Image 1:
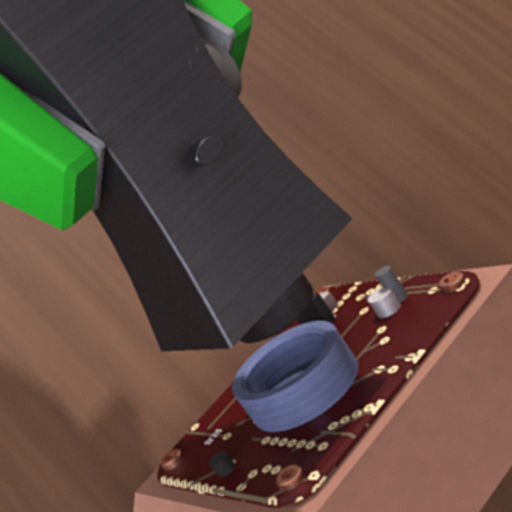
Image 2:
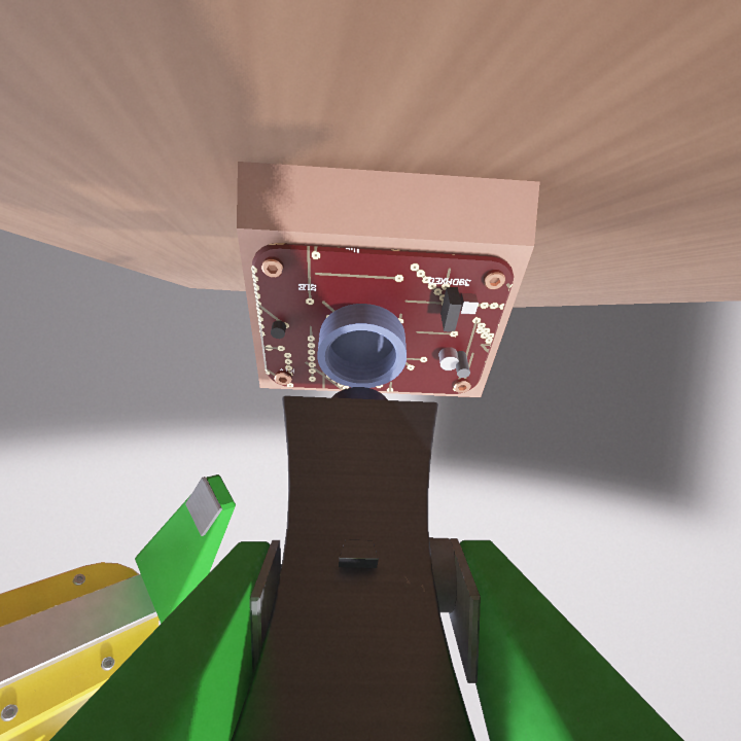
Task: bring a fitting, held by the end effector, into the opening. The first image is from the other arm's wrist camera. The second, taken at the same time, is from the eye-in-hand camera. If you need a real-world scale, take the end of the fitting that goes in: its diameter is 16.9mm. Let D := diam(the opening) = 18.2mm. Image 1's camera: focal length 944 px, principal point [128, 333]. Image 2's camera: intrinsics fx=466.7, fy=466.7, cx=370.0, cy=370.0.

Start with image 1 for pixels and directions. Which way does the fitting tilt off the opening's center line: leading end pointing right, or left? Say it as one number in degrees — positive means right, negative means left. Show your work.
Leading end at [275, 315]
50 mm back along its center line: [119, 90]
If it were straight, that would be at [120, 89]
The difference has a component of 1.0 px left
At about 5.93 px/mm, that's 1.0 / 5.93 = 0.2 mm
Its tail end leans asin(0.2 / 50) = 0° that way
So: 0
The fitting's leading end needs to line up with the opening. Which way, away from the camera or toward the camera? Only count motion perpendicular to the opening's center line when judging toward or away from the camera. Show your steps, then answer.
Image 1: leading end at [275, 315], opening at [283, 359]
Image 2: leading end at [359, 407], opening at [362, 358]
Let g be the gap along the axis, d the offset away from image 1's camera, and s the offset to the right in image 1
s ≈ 3.7 mm
In image 1 it looks 7.5 mm out along the axis: 0.91 g + 0.41 d = 7.5
In image 2 it looks 12.9 mm out along the axis: 0.69 g - 0.59 d + 0.41 s = 12.9
Solving: g = 11.1 mm, d = -6.3 mm
So: away
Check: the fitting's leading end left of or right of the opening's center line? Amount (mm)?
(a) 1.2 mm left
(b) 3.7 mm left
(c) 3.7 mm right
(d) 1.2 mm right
c
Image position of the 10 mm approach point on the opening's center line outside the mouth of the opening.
[255, 320]
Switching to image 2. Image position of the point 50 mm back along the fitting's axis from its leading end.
[355, 615]
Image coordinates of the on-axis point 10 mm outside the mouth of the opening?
[361, 385]
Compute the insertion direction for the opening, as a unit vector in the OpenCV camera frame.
[0.00, -0.71, 0.70]
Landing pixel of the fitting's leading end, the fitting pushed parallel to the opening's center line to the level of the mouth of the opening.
[359, 377]
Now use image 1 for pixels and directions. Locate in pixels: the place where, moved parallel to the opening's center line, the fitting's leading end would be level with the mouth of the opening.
[306, 360]
